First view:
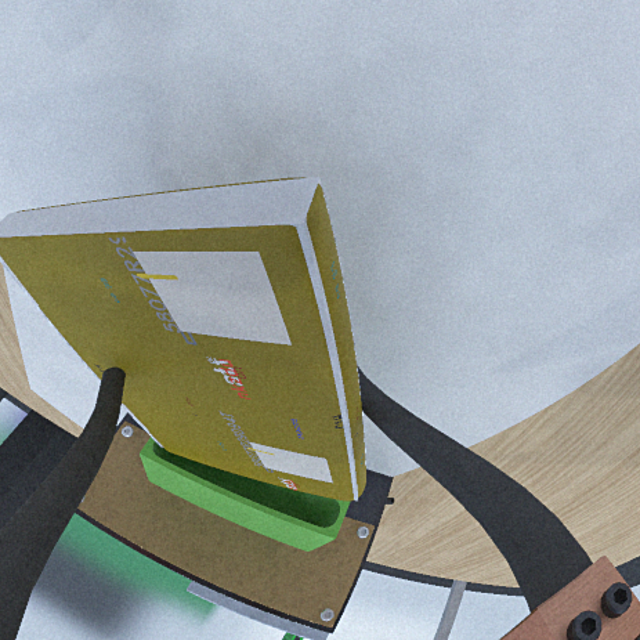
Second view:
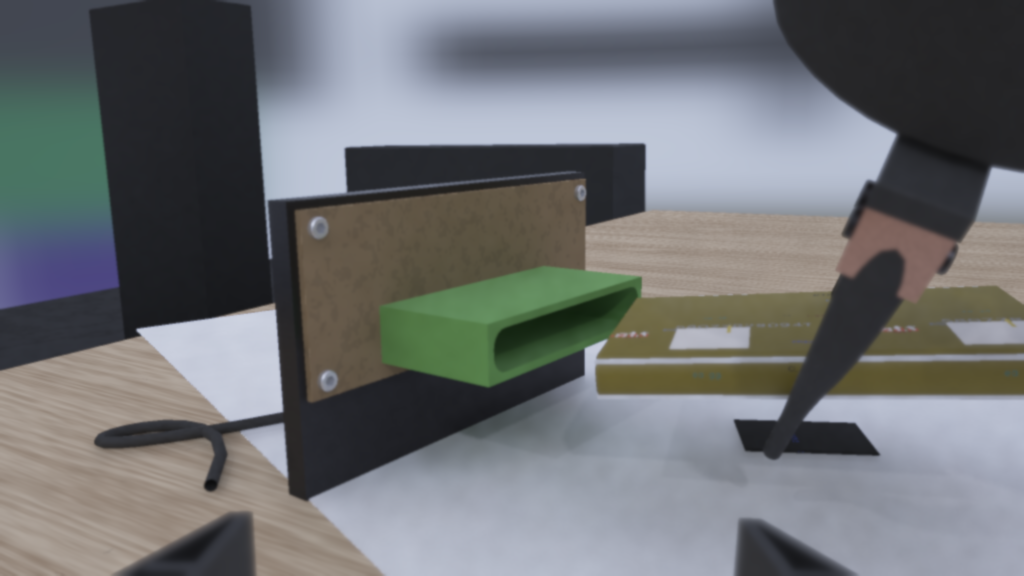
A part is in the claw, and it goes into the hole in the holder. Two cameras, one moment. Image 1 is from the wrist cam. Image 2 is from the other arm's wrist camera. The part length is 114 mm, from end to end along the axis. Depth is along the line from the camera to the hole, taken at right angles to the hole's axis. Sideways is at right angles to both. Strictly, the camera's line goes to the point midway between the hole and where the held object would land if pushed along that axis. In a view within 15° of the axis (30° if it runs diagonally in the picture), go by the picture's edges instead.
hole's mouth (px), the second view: (574, 325)
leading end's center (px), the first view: (255, 463)

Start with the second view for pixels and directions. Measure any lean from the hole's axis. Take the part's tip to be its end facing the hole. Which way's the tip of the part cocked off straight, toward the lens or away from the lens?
Toward

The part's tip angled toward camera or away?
toward
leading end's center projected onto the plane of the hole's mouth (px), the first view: (250, 476)
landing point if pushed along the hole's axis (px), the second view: (572, 333)

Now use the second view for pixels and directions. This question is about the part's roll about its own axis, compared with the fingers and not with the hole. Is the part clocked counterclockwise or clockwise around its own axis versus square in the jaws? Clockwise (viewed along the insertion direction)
clockwise
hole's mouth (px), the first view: (244, 480)
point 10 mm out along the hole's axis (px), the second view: (600, 329)

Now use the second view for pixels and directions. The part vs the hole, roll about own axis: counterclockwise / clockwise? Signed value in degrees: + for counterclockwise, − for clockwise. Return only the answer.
1

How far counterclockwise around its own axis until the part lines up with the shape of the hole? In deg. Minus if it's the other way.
-1
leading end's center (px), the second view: (620, 341)
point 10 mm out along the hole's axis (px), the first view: (247, 474)
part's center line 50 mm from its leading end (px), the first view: (213, 398)

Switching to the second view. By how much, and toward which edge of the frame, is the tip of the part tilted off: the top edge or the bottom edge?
10° toward the bottom edge

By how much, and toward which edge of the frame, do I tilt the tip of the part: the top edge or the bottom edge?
10° toward the top edge
